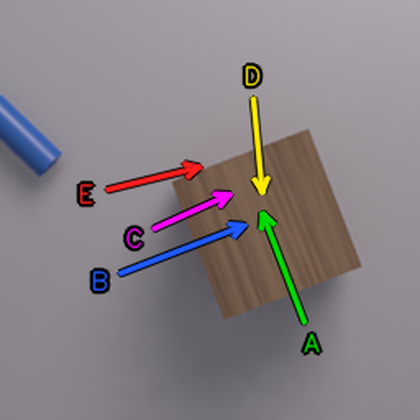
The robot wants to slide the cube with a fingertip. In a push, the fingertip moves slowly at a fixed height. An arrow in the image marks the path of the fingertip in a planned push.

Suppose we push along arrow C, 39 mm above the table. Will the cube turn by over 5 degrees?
Yes.

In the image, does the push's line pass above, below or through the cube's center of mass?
Above it

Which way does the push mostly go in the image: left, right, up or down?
right

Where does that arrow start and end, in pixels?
From (154, 228) to (229, 194)
